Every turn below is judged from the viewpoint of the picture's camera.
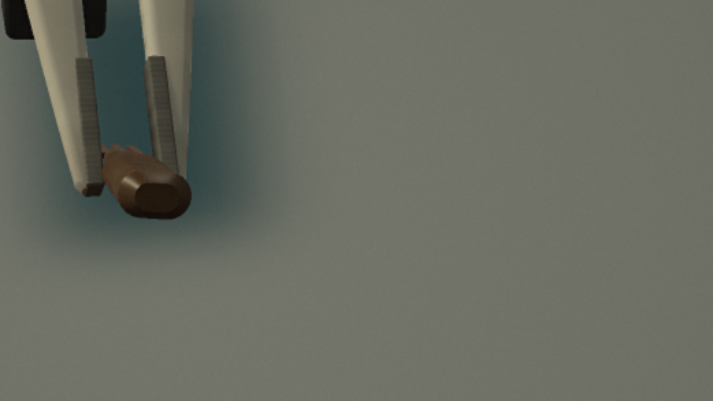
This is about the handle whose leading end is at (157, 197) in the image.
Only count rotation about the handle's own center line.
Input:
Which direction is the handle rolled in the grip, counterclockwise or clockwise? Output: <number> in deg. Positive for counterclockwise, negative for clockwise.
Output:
-6
